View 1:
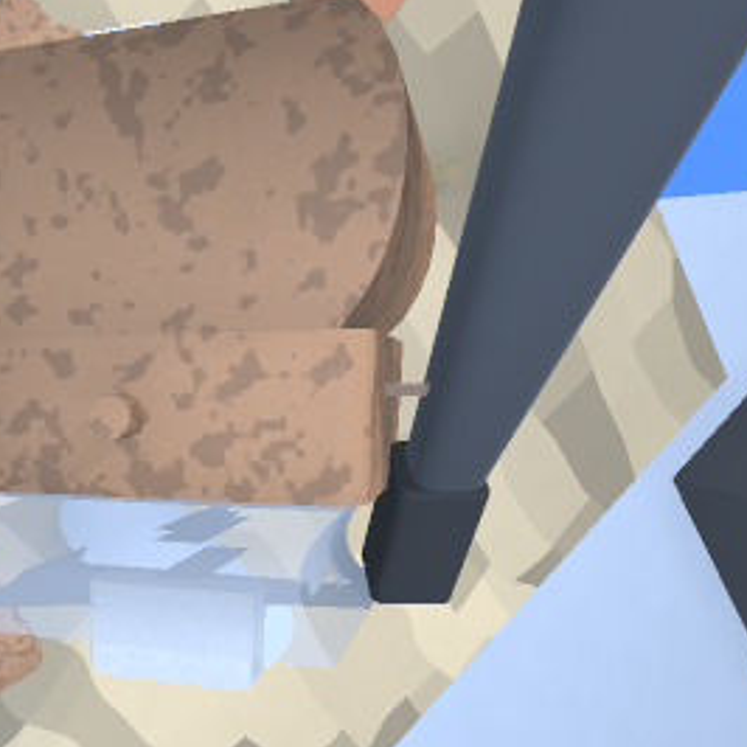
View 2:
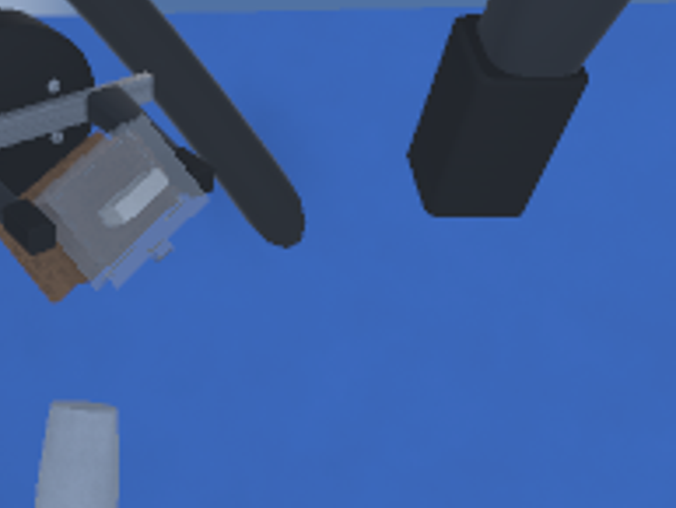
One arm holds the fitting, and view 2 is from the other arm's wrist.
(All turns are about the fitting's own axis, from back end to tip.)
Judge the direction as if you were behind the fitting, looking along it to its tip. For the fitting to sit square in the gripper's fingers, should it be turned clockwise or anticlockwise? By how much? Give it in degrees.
anticlockwise, 21°

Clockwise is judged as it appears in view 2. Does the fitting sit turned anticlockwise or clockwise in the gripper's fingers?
anticlockwise

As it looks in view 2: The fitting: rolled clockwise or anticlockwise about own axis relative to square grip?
anticlockwise

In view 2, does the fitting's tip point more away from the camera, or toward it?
toward
